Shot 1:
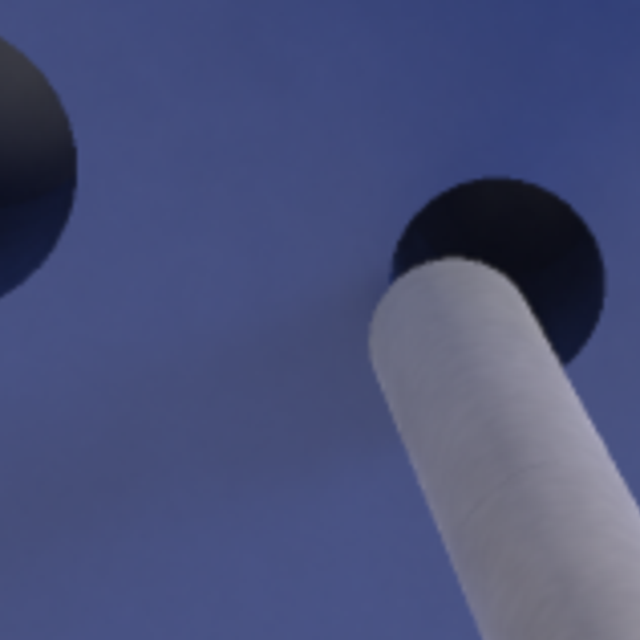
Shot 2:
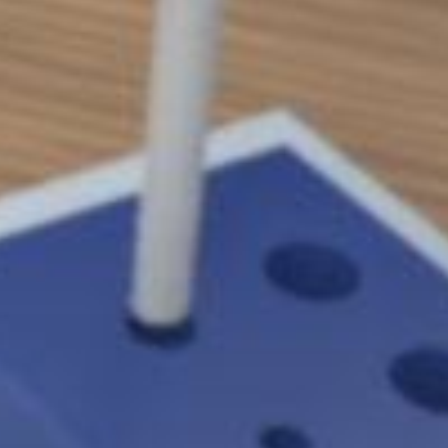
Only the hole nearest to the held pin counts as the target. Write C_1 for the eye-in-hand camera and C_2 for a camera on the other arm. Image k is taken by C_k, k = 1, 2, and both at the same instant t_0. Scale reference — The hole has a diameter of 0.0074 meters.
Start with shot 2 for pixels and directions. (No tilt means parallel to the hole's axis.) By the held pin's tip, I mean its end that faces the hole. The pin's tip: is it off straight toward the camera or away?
Away, by 6°.
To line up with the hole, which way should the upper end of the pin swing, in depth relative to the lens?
Away from the lens
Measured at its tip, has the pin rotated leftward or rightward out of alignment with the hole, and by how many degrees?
Rightward, 4°
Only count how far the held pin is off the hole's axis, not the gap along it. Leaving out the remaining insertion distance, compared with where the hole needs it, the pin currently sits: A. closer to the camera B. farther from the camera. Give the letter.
B
